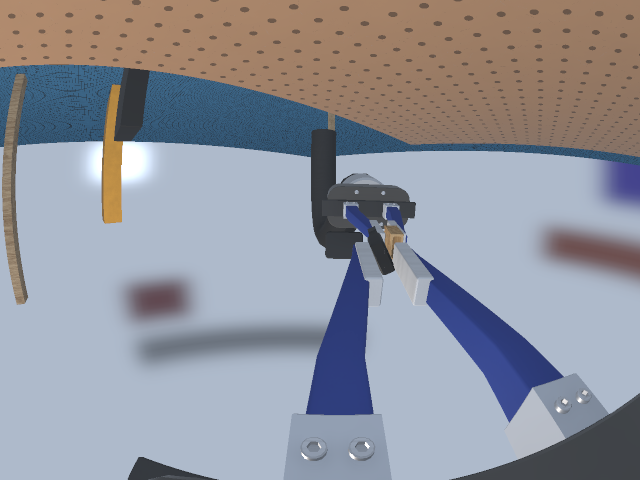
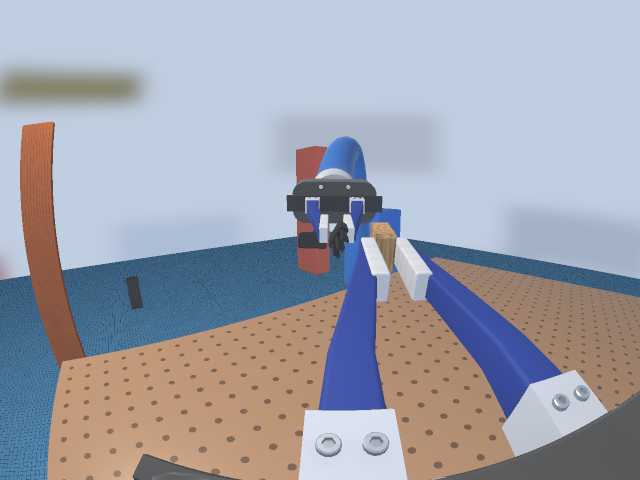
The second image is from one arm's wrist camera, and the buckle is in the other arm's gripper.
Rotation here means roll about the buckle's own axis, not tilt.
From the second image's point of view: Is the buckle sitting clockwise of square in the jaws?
Yes

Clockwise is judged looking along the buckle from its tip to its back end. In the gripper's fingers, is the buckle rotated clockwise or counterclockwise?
Clockwise
